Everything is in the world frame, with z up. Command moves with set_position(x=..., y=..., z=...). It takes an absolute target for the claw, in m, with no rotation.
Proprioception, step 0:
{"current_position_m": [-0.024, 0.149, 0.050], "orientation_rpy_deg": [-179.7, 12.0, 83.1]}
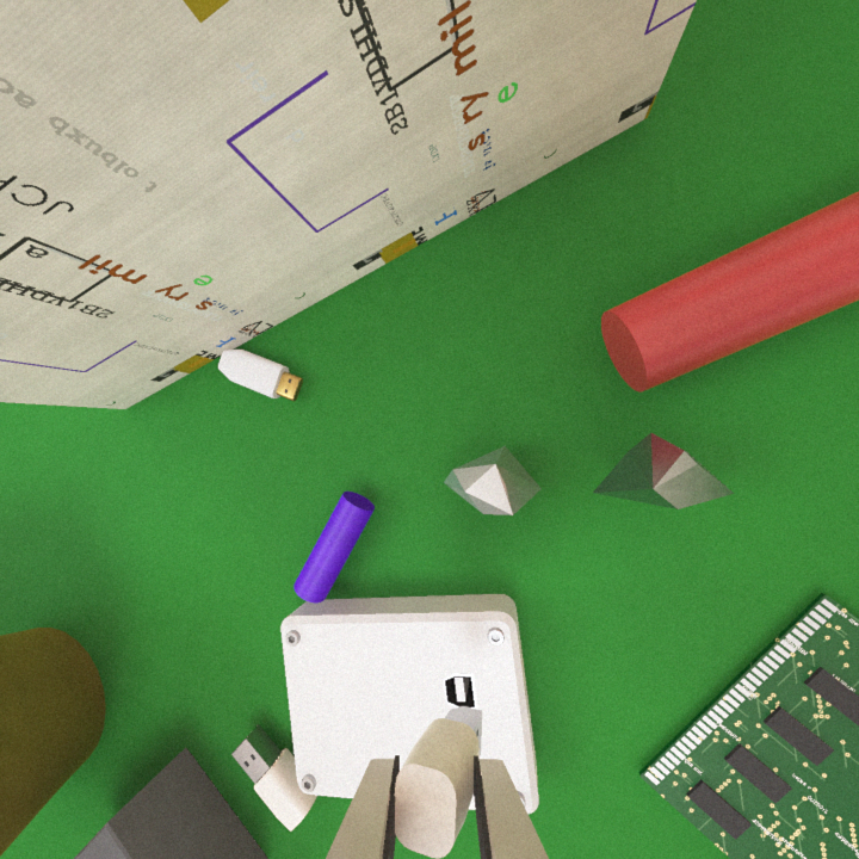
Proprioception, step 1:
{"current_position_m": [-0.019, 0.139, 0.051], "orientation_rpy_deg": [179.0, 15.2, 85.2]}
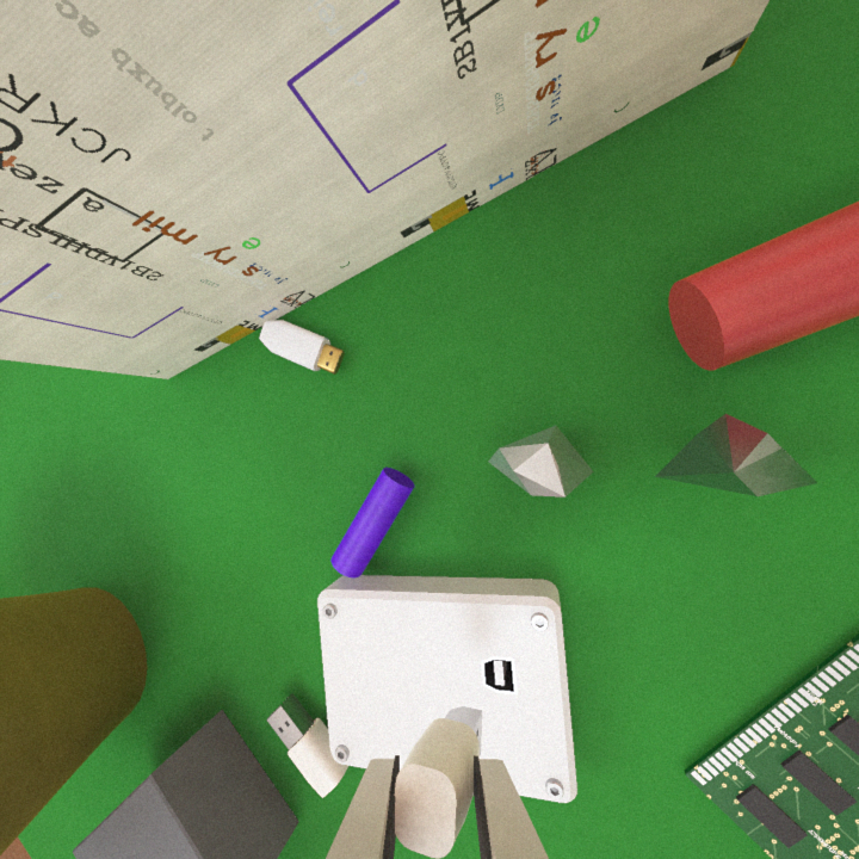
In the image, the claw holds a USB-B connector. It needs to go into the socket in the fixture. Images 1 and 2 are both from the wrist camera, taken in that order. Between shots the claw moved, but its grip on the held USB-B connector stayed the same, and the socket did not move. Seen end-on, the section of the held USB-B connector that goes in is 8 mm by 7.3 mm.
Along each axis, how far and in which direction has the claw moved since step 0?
[0.005, -0.010, 0.001]
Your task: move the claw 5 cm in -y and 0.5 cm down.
set_position(x=-0.019, y=0.089, z=0.046)
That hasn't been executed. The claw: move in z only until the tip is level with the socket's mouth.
set_position(x=-0.019, y=0.139, z=0.032)
